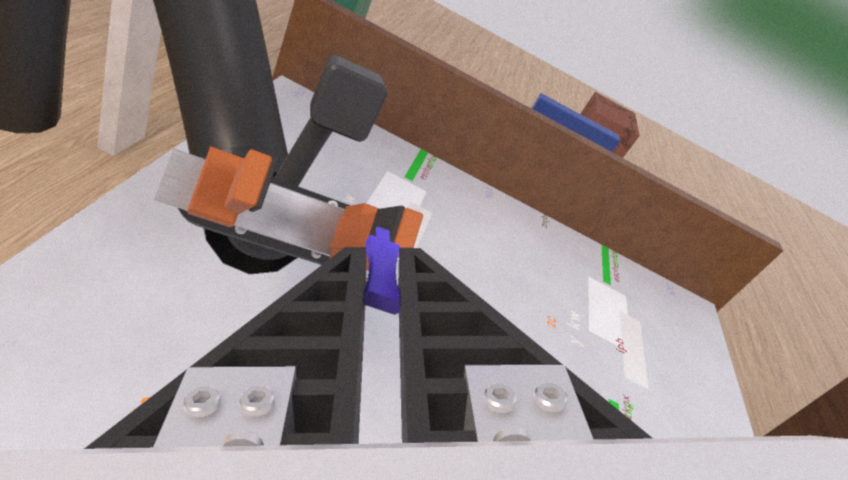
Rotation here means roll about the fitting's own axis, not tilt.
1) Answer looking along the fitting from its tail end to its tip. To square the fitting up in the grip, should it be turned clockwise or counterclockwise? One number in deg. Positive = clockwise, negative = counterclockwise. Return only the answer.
-22
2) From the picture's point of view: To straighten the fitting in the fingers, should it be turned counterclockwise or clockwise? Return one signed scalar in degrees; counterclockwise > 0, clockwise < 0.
22
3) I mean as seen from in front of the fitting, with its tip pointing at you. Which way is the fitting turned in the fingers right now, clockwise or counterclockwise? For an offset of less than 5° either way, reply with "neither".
Counterclockwise
